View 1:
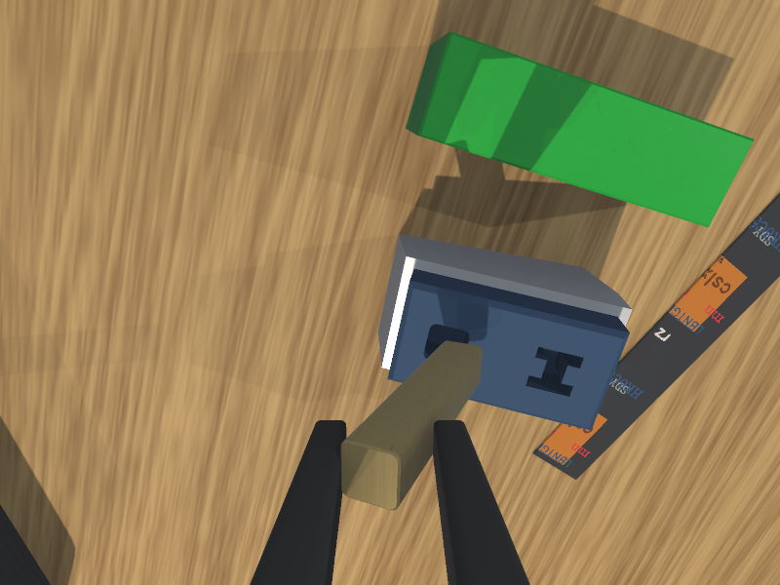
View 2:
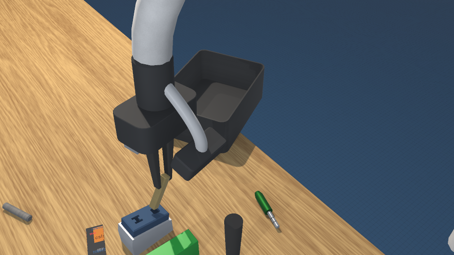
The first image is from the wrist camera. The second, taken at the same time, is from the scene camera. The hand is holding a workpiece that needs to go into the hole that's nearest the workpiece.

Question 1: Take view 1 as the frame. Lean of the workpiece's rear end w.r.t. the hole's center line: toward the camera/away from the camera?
toward
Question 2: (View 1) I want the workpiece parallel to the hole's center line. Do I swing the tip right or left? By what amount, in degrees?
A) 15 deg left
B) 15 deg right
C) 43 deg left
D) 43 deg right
A
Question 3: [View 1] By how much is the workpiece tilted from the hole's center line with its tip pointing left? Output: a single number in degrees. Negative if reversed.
-15
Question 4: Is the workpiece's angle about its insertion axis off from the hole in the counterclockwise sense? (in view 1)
Yes.
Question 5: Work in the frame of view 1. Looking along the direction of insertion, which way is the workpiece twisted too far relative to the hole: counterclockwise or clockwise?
counterclockwise
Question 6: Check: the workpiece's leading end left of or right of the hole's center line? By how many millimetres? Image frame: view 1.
right, 4.1 mm
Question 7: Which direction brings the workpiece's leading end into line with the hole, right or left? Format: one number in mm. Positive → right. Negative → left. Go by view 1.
-4.1
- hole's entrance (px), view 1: [446, 345]
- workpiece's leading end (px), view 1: [461, 362]
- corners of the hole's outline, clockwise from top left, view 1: [431, 322], [471, 332], [461, 368], [422, 358]
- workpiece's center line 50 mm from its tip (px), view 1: [378, 464]
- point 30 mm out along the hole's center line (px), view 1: [440, 402]
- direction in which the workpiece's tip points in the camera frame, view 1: [0.40, -0.21, 0.89]
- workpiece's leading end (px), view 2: [153, 206]
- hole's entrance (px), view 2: [155, 210]
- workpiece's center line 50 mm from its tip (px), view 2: [164, 177]
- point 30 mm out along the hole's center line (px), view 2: [156, 194]
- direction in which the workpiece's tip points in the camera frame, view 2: [-0.37, 0.85, 0.37]
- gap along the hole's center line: 10.0 mm
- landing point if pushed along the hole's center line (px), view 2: [153, 212]
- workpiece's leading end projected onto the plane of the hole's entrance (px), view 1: [461, 345]
